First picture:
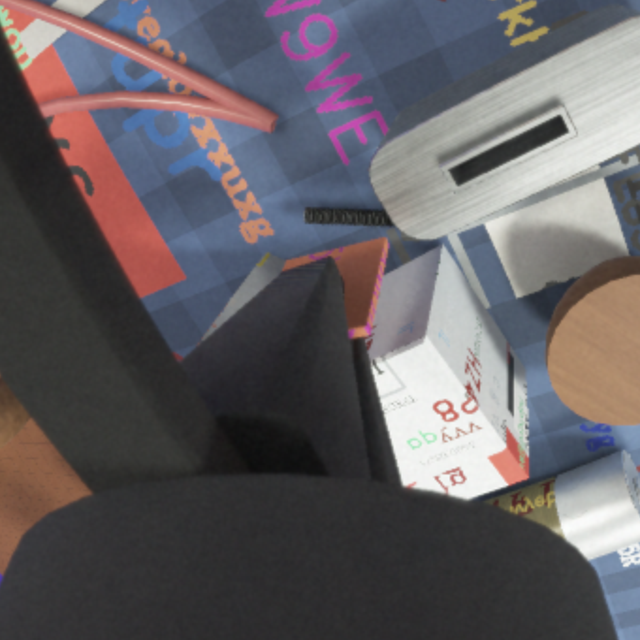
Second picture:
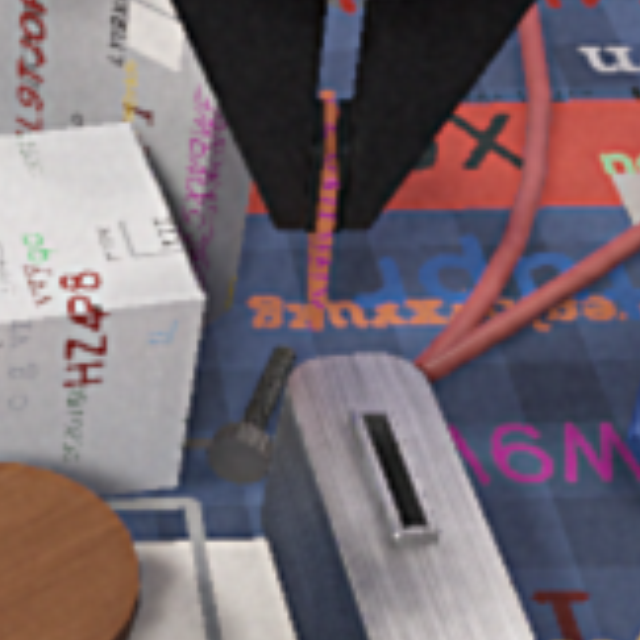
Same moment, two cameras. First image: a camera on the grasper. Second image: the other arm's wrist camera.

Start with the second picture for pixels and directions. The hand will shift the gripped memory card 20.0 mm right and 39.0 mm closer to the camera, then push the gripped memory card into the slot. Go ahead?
No. Swing the gripped memory card's rear end 5° right and 3° farther from the camera, pivoting on its leading end. Turn it 13° counterclockwise, as seen from its rear end. Then make that move, and guide it straight in.
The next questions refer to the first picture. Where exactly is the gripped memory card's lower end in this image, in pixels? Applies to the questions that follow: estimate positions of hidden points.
(336, 252)
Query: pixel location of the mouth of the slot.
(508, 150)
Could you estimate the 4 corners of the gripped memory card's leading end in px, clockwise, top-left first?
(287, 259), (386, 236), (389, 244), (290, 267)
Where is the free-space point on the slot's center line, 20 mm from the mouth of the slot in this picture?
(511, 184)
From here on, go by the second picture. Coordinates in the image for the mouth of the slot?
(394, 468)
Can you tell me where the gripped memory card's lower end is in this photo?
(314, 284)
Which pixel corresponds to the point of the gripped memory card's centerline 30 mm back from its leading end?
(328, 144)
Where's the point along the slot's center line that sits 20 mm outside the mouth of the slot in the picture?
(419, 377)
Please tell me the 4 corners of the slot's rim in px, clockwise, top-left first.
(360, 413), (385, 411), (429, 526), (402, 528)
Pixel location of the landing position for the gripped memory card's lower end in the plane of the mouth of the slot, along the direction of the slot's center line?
(312, 295)
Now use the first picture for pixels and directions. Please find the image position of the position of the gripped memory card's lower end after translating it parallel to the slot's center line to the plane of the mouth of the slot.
(339, 247)
